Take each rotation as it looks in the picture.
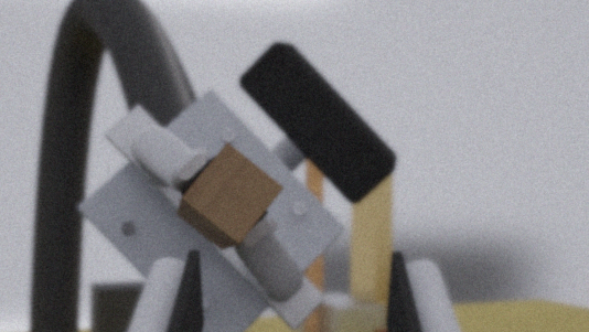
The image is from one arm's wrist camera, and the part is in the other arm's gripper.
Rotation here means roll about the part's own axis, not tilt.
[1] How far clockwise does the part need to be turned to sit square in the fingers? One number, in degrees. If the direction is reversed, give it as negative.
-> 7.8
